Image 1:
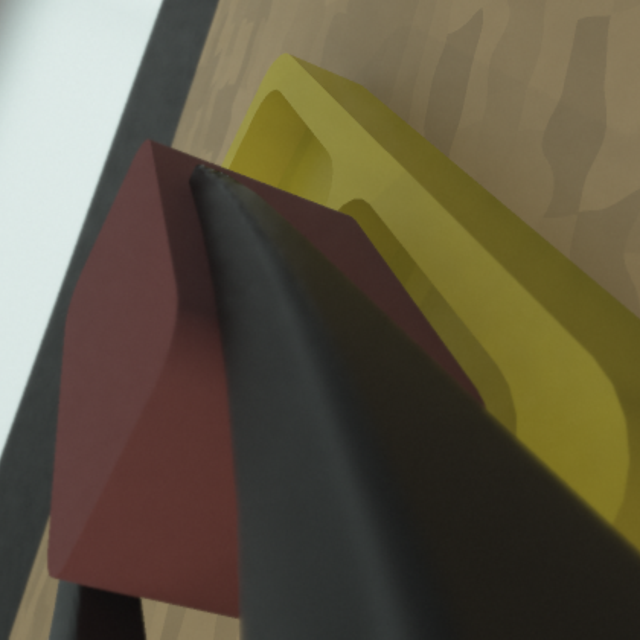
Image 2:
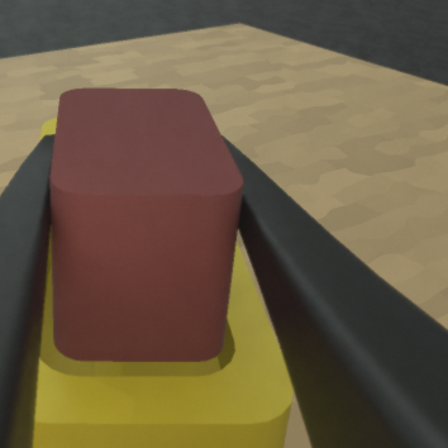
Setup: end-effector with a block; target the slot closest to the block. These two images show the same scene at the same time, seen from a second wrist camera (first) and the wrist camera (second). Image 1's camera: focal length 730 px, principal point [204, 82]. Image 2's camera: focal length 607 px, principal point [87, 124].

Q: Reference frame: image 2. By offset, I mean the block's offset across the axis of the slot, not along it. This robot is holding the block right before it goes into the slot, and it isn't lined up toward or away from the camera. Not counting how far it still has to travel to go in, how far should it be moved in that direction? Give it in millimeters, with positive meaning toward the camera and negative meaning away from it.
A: -1.8 mm
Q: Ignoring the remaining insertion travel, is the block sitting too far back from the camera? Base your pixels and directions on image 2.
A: No.
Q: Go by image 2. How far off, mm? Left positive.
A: -0.8 mm
